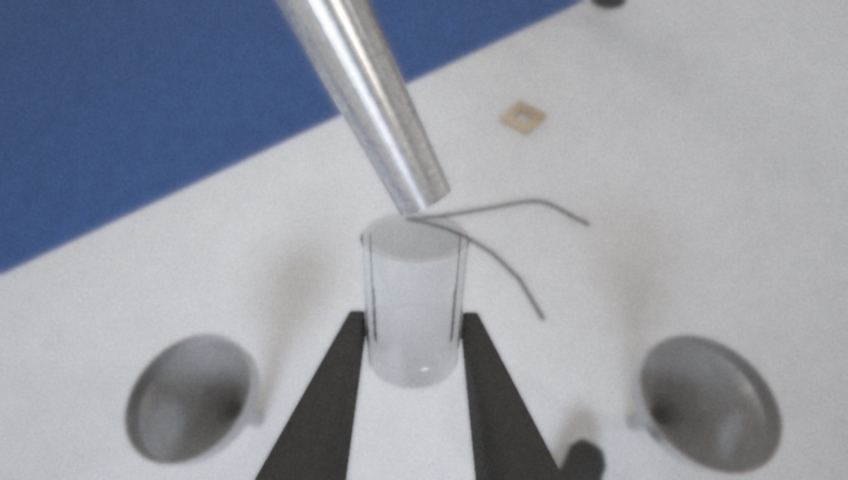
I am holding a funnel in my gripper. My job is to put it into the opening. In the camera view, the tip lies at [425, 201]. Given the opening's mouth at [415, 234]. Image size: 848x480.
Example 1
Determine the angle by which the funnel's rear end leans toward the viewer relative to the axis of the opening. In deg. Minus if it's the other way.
-9
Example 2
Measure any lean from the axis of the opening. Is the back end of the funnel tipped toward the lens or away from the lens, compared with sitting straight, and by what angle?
Away from the lens, 9°
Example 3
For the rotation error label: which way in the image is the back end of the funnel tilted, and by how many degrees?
Left, 28°
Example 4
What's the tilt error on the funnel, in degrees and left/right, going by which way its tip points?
28° right
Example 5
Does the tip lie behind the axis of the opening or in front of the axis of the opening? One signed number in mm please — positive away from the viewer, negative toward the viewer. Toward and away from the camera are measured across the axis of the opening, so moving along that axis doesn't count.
-9.1
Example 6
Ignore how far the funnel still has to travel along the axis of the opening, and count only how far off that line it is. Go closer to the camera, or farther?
Farther.
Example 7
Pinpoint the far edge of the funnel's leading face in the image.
[427, 193]
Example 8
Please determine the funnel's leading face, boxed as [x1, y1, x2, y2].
[399, 187, 451, 215]
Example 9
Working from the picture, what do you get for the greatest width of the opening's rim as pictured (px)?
92 px
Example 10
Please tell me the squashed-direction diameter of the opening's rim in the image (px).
43 px
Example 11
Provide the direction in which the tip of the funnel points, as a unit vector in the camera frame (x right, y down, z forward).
[0.45, 0.84, 0.30]
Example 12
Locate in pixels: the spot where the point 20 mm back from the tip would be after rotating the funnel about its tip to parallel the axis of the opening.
[428, 89]
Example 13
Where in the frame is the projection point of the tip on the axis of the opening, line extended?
[416, 183]
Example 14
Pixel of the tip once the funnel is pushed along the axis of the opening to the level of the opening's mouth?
[423, 255]
